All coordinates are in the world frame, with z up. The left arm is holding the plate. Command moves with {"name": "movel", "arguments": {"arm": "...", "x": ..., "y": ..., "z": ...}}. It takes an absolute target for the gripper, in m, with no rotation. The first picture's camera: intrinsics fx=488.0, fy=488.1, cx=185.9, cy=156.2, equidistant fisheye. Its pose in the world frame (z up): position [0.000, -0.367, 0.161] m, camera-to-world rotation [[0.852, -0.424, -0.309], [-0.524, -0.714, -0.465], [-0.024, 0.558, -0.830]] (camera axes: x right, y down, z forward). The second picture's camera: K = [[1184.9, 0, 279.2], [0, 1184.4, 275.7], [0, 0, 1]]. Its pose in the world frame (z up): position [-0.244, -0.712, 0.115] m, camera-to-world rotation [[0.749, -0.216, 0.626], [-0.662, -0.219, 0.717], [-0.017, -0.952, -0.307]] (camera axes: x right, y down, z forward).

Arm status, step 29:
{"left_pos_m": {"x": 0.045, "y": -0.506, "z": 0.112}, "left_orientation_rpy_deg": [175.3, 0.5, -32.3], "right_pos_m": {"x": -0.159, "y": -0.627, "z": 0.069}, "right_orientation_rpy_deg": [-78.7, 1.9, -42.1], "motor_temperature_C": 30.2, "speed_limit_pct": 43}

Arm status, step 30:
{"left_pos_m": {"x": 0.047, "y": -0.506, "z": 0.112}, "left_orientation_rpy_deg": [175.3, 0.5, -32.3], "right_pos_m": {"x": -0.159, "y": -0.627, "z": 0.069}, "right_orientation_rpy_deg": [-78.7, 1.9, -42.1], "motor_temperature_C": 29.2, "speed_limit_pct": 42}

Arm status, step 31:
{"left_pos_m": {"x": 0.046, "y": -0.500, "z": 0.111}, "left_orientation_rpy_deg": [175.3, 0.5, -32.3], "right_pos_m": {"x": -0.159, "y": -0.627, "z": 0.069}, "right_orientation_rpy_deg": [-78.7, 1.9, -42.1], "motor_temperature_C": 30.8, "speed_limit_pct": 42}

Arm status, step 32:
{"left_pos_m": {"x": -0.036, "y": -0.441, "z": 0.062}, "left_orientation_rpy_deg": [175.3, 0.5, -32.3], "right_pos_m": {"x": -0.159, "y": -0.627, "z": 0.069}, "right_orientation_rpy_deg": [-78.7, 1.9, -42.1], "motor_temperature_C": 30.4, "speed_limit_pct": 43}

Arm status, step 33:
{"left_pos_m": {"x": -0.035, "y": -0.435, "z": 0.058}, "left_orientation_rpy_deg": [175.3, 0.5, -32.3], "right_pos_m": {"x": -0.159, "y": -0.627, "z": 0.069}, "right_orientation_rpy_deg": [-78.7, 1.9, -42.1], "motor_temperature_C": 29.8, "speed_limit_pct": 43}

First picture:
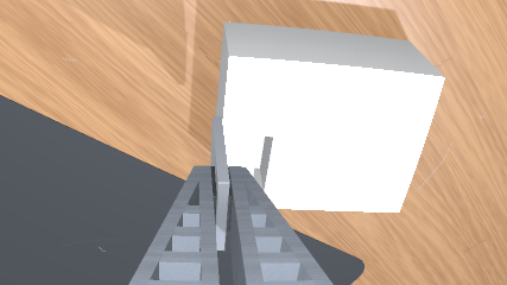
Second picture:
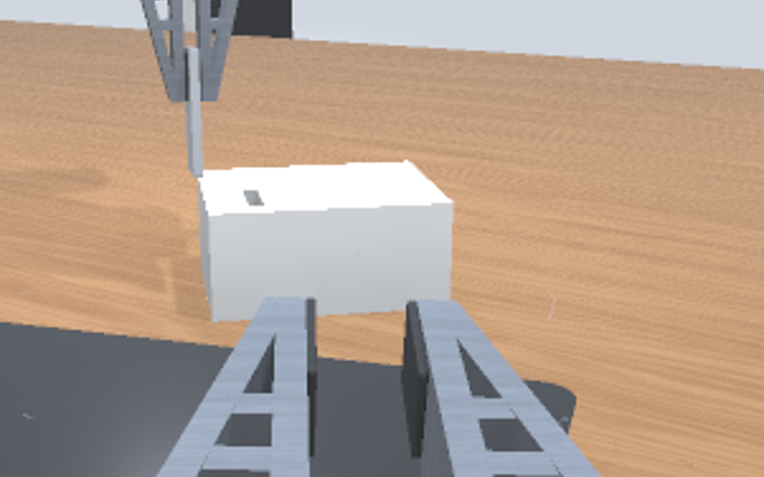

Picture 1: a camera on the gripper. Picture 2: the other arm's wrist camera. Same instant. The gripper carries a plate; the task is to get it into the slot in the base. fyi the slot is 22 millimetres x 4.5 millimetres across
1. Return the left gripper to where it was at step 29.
{"name": "movel", "arguments": {"arm": "left", "x": 0.045, "y": -0.506, "z": 0.112}}
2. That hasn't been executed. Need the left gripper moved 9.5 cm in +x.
{"name": "movel", "arguments": {"arm": "left", "x": 0.060, "y": -0.435, "z": 0.058}}
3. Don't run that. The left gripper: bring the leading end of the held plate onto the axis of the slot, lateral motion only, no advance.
{"name": "movel", "arguments": {"arm": "left", "x": -0.027, "y": -0.453, "z": 0.058}}
